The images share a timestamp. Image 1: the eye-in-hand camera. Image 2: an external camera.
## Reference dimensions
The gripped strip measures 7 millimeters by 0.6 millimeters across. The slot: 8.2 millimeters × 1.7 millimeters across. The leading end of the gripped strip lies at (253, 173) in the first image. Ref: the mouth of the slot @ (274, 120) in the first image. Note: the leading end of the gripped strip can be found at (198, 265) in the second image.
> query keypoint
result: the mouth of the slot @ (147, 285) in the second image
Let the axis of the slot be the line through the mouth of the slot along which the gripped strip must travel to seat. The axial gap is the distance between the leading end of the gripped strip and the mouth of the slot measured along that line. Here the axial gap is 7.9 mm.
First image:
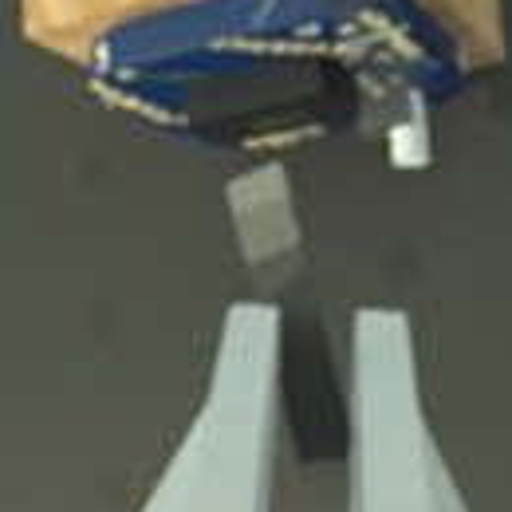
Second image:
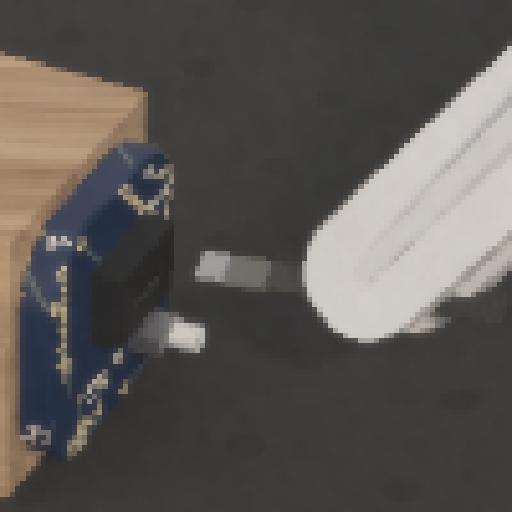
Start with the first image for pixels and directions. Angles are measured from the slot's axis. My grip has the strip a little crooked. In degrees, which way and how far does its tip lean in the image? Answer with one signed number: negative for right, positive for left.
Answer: 10°
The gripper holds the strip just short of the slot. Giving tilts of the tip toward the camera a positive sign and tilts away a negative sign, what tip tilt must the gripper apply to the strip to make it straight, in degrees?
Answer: +6°
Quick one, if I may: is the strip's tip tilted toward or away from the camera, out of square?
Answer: Away
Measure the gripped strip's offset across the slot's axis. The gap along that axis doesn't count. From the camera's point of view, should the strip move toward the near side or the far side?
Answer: Toward the far side.
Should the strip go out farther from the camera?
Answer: Yes
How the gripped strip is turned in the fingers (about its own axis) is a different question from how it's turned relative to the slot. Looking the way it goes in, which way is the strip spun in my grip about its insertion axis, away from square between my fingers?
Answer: Counterclockwise
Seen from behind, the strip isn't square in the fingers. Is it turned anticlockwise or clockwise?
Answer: anticlockwise
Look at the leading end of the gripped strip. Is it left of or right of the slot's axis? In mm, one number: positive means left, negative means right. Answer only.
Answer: 3
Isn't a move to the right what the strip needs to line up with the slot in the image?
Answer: Yes
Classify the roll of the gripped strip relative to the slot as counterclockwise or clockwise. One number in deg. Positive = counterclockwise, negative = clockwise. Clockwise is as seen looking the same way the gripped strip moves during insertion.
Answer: 0
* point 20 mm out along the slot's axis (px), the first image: (286, 283)
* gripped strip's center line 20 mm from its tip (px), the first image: (296, 337)
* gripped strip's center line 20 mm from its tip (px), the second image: (337, 285)
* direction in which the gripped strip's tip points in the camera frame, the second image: [-0.97, -0.17, 0.20]
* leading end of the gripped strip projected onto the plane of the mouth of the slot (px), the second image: (148, 251)
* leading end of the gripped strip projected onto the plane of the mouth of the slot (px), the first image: (248, 108)
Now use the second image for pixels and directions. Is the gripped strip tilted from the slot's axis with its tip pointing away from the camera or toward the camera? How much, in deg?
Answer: toward, 9°
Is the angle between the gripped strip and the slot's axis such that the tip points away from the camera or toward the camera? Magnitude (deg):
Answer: toward, 9°
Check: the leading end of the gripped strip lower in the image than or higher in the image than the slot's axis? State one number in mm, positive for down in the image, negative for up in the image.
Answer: -5
